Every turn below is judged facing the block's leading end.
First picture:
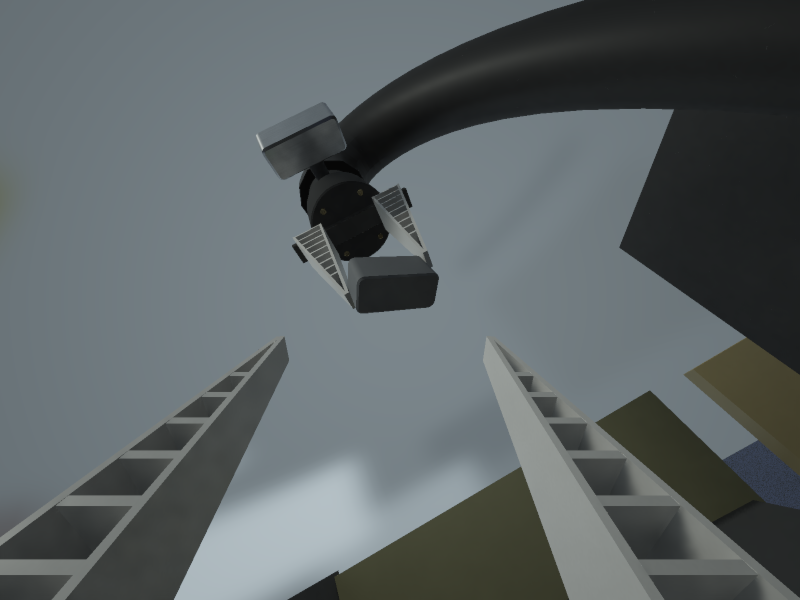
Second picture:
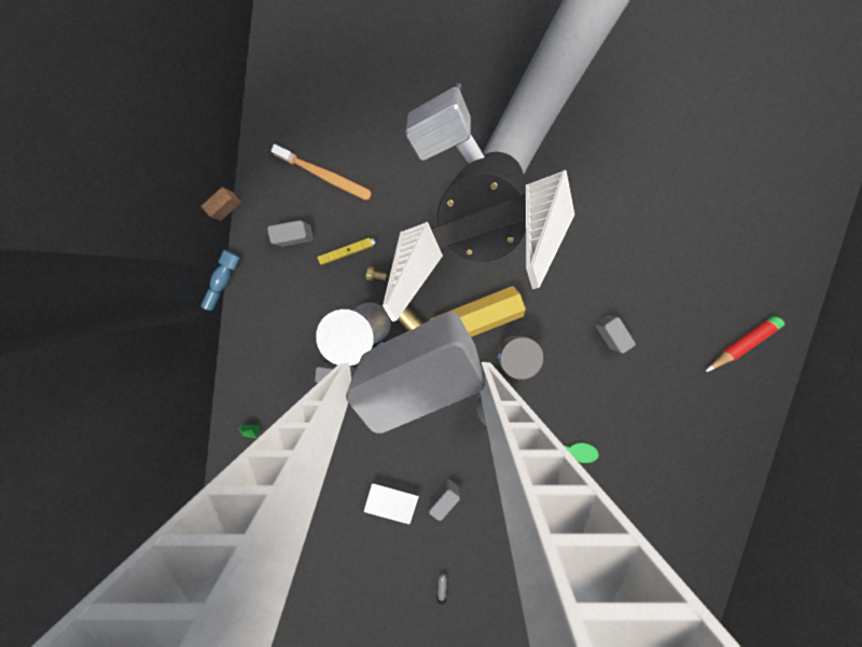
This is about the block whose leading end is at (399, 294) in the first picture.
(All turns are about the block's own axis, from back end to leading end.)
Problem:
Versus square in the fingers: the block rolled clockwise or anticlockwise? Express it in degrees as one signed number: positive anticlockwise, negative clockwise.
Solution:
-28

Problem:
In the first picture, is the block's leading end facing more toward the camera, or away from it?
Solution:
Toward
